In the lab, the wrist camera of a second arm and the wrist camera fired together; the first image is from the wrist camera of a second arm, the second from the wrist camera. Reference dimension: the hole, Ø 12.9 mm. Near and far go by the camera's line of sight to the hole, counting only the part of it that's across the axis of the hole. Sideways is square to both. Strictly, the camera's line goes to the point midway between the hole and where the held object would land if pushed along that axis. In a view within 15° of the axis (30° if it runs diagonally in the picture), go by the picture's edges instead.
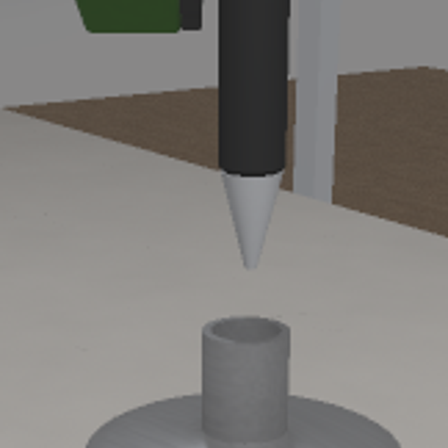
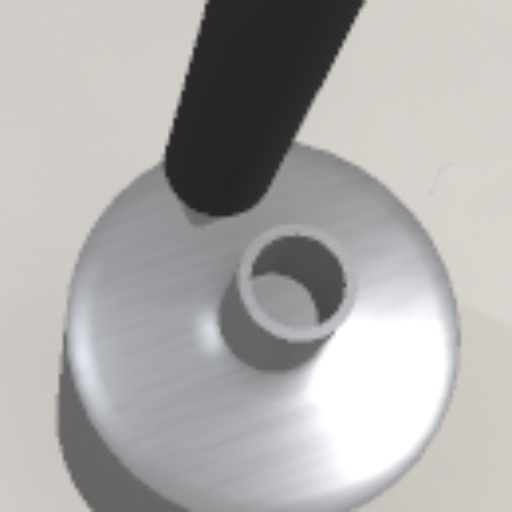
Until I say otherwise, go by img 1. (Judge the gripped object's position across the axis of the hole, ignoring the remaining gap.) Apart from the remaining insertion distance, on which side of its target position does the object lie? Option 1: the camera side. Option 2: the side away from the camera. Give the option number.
2
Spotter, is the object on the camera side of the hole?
No
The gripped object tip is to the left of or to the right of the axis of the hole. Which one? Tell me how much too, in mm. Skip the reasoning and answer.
right, 0.6 mm
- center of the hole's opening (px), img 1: (246, 329)
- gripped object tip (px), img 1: (250, 267)
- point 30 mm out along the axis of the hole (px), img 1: (249, 161)
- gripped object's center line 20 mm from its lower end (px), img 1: (252, 160)
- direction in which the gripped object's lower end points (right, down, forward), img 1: [0.00, 0.89, 0.46]
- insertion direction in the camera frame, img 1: [-0.01, 0.89, 0.45]
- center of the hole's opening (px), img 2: (298, 281)
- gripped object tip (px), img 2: (197, 218)
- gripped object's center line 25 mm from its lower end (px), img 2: (226, 145)
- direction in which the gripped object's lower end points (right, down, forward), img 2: [-0.01, 0.22, 0.98]
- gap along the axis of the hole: 7.3 mm
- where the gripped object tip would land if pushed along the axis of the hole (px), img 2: (190, 236)
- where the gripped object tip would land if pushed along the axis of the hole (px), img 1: (250, 304)
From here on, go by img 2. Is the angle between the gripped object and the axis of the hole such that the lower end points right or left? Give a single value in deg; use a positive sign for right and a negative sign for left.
-1
